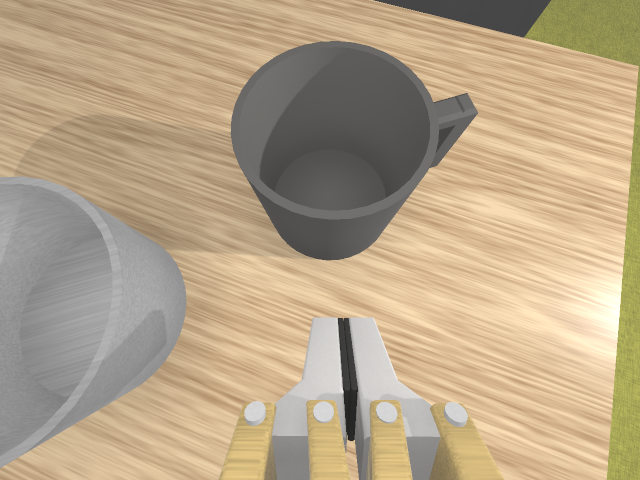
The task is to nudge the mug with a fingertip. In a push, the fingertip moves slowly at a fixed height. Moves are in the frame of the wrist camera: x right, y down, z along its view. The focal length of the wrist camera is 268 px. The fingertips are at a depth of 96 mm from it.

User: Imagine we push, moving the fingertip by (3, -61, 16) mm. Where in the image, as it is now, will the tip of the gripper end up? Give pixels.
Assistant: (345, 182)

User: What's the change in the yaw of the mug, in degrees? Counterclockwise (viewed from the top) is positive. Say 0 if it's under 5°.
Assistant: 0

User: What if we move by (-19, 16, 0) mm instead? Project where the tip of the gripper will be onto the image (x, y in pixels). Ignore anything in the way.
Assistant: (290, 385)

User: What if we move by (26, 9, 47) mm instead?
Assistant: (382, 324)

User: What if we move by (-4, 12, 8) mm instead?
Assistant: (331, 365)
